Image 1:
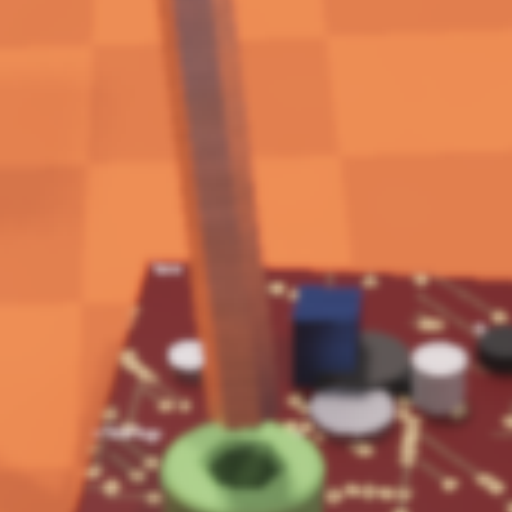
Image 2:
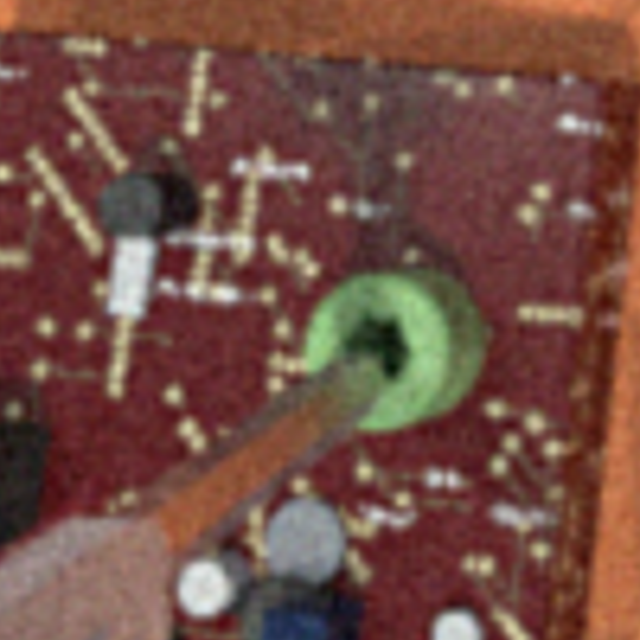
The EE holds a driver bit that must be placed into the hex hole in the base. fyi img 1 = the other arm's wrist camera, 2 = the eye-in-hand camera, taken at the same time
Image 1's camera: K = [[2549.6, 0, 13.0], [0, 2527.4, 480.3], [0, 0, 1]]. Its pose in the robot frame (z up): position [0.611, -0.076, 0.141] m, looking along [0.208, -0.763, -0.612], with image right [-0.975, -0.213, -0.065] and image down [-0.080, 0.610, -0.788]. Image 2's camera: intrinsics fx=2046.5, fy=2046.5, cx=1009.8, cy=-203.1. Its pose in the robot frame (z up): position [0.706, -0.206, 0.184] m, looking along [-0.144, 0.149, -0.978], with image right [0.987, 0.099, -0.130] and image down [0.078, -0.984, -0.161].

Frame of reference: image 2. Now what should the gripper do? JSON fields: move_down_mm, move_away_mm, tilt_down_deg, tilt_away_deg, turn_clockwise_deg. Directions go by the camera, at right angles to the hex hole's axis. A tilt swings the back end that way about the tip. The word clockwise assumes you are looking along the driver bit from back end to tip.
{"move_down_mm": -2.0, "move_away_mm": -0.6, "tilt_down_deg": -9, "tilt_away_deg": 4, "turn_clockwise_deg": 6}
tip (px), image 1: (244, 417)
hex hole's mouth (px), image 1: (242, 464)
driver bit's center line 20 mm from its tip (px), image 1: (216, 180)
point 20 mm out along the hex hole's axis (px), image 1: (239, 247)
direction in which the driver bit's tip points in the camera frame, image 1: [0.15, 0.86, 0.48]
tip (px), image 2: (356, 383)
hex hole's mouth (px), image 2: (374, 352)
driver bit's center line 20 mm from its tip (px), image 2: (256, 458)
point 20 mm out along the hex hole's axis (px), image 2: (254, 381)
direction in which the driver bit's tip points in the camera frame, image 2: [0.03, 0.02, 1.00]
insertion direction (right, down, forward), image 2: [0.13, 0.16, 0.98]
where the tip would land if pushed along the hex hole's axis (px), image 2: (372, 379)
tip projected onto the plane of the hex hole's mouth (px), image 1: (245, 447)
